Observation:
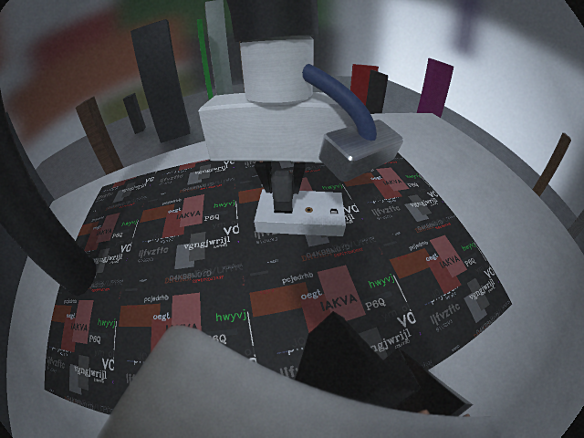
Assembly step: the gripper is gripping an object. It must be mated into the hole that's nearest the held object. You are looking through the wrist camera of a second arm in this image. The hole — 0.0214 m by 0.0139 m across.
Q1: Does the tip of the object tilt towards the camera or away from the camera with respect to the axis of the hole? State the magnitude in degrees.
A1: 0.0°
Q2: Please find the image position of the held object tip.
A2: [283, 206]
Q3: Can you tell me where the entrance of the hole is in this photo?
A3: [283, 208]
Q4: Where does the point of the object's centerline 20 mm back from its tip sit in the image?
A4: [282, 194]
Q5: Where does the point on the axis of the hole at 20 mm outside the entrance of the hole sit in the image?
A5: [283, 196]
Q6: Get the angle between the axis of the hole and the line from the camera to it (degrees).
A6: 45.0
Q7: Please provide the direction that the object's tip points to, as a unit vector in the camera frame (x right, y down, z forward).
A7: [0.03, 0.68, 0.73]
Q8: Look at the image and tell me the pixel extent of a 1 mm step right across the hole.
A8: 0.8
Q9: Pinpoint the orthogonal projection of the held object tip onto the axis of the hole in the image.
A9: [283, 206]
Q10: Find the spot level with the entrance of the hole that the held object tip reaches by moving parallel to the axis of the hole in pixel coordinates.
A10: [283, 208]
